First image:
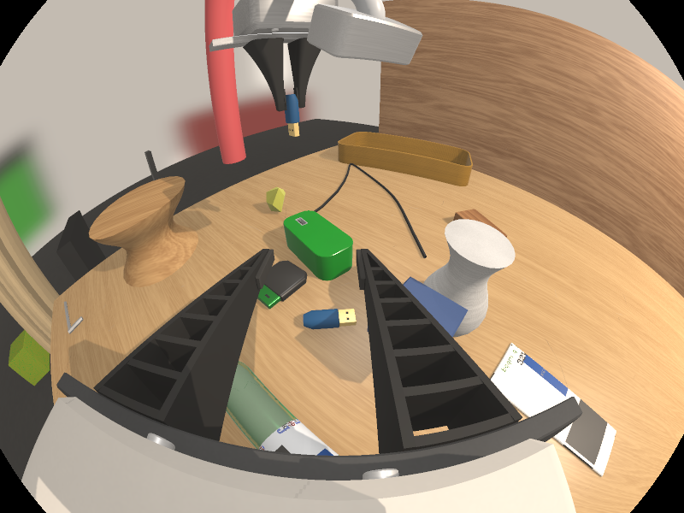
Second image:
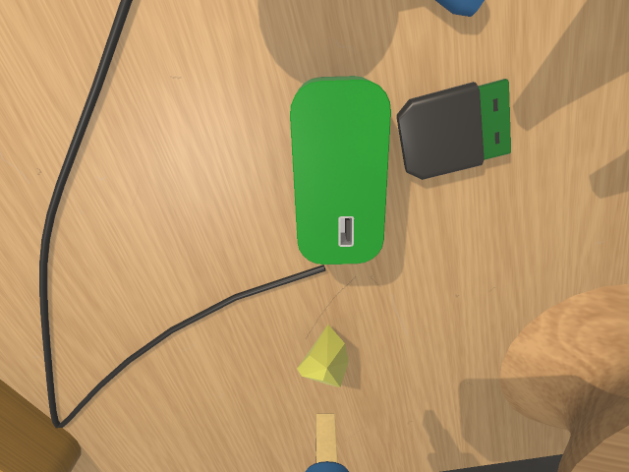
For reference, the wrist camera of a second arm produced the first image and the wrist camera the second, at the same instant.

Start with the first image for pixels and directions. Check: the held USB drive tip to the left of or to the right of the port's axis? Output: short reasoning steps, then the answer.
Leading end at (294, 135), port at (301, 221)
Gap along the axis ≈ 77.5 mm
Pushed straight in, it lands at (301, 210)
Its miss has a component of 1.6 px to the right
Scale that way ≈ 1.02 px/mm
Offset = 1.6 / 1.02 = 1.6 mm
So: right

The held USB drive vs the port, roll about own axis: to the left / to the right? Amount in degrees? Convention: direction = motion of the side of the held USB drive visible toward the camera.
2 deg left

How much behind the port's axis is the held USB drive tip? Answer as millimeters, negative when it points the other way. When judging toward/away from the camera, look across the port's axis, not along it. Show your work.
The first image: leading end at (294, 135), port at (301, 221)
The second image: leading end at (325, 429), port at (346, 231)
Let g be the gap along the axis, d the offset away from the first image's camera, and s the offset to the right in the first image
s ≈ 1.6 mm
In the first image it looks 76.0 mm out along the axis: 0.85 g + 0.53 d = 76.0
In the second image it looks -12.7 mm across the axis (right is positive): -0.58 d - 0.81 s = -12.7
Solving: g = 77.2 mm, d = 19.7 mm
So: 19.7

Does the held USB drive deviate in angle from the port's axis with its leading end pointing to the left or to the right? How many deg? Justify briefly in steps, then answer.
Leading end at (294, 135)
30 mm back along its center line: (290, 102)
If it were straight, that would be at (291, 102)
The difference has a component of 0.6 px to the left
At about 1.21 px/mm, that's 0.6 / 1.21 = 0.5 mm
Its rear end leans asin(0.5 / 30) = 1° that way, so its leading end points to the right
So: 1 deg right

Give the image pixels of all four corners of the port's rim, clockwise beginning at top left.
(296, 219), (300, 217), (306, 223), (302, 224)

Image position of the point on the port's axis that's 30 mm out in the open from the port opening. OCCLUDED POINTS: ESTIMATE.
(298, 192)

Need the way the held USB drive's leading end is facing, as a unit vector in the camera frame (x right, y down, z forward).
[0.04, 0.76, 0.65]

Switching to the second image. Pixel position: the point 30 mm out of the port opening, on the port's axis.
(352, 269)

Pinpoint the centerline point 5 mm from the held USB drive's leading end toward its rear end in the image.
(325, 448)

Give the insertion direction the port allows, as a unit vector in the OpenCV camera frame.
[0.01, -0.44, 0.90]

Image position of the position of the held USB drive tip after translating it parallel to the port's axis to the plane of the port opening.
(322, 267)

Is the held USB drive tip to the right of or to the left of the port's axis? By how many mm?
11.4 mm left

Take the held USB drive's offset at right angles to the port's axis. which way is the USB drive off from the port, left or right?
left
